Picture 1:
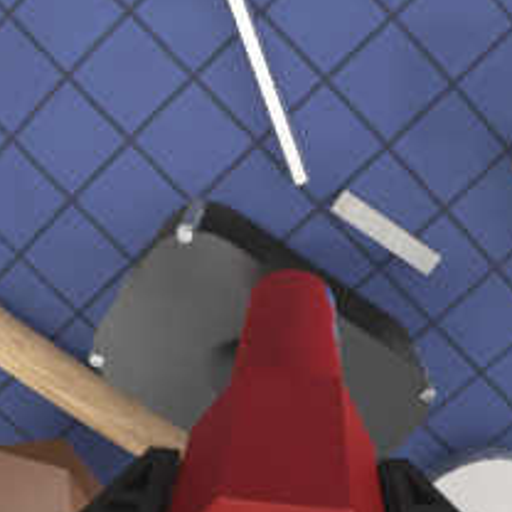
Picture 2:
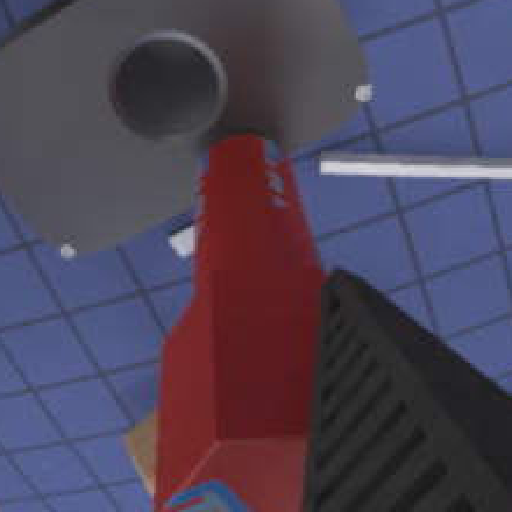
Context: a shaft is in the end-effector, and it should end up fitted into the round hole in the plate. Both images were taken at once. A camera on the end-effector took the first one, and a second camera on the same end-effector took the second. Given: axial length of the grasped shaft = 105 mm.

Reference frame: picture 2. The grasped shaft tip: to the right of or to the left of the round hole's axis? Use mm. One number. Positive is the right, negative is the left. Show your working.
Tip at (244, 177), round hole at (167, 88)
Gap along the axis ≈ 6.5 mm
Pushed straight in, it lands at (243, 165)
Its miss has a component of 81.6 px to the right
Scale that way ≈ 4.04 px/mm
Offset = 81.6 / 4.04 = 20.2 mm
Answer: 20.2
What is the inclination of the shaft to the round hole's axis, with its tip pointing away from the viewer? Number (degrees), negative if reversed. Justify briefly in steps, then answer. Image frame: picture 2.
Tip at (244, 177)
50 mm back along its center line: (258, 290)
If it were straight, that would be at (249, 298)
The difference has a component of 7.7 px toward the viewer
At about 4.26 px/mm, that's 7.7 / 4.26 = 1.8 mm
Its rear end leans asin(1.8 / 50) = 2° that way, so its tip points away from the viewer
Answer: 2
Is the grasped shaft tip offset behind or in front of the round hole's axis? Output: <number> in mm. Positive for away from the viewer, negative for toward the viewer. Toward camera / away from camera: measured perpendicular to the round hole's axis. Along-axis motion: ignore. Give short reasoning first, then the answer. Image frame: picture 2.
Picture 2: tip at (244, 177), round hole at (167, 88)
Picture 1: tip at (291, 307), round hole at (251, 375)
Let g be the gap along the axis, d the offset away from picture 2's camera, and s the offset to the right in picture 2
s ≈ 20.2 mm
In picture 2 it looks 17.3 mm out along the axis: 0.36 g + 0.92 d - 0.14 s = 17.3
In picture 1 it looks -19.5 mm out along the axis: 0.49 g - 0.34 d - 0.8 s = -19.5
Solving: g = 6.6 mm, d = 19.3 mm
Answer: 19.3
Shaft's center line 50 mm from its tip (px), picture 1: (285, 398)
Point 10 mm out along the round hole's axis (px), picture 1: (250, 392)
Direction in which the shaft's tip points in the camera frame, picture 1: [0.05, -0.20, 0.98]
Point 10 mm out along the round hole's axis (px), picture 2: (163, 104)
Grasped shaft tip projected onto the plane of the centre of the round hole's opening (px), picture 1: (291, 298)
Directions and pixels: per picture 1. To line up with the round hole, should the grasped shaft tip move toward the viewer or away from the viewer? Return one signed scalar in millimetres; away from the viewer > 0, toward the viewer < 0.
25.6
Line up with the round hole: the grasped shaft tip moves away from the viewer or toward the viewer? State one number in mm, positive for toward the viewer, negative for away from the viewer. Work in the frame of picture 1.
-25.6
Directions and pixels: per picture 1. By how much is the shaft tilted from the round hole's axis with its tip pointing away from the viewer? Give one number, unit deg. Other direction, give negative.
1
